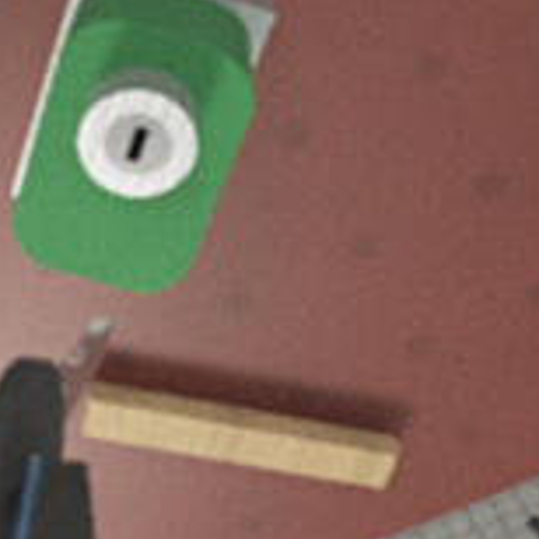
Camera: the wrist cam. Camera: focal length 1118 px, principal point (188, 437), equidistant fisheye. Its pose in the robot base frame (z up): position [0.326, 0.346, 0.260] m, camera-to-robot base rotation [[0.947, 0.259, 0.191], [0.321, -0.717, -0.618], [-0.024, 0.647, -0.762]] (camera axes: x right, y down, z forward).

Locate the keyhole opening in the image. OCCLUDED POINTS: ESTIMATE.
(137, 144)
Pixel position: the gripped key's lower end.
(102, 325)
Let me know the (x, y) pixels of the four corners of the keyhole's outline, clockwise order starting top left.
(136, 125), (150, 129), (138, 163), (124, 159)
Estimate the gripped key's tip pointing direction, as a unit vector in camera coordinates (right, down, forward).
[0.22, -0.55, 0.80]
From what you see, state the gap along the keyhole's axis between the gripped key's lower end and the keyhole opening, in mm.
50.0 mm
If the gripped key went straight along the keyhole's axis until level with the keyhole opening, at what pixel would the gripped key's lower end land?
(126, 172)
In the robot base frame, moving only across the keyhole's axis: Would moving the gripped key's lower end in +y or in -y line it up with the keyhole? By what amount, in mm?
+y, 6.0 mm
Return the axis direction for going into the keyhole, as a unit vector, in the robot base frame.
[0.00, 0.00, -1.00]
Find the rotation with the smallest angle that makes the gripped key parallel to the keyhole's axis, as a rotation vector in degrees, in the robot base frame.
[2, 13, 0]
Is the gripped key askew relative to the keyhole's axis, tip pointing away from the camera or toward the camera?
Away
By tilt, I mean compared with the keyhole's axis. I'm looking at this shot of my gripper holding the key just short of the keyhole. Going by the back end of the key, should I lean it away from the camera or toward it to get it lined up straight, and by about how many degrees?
Away from the camera, 4°
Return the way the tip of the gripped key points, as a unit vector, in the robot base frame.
[0.22, -0.03, -0.98]
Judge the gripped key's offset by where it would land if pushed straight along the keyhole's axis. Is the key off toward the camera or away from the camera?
away from the camera
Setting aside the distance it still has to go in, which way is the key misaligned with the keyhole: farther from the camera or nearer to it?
Farther
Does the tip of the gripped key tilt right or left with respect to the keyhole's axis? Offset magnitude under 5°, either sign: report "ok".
Right
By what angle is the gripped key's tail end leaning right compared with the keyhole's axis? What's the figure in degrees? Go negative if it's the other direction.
-12
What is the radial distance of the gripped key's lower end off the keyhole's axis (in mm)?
6.0 mm
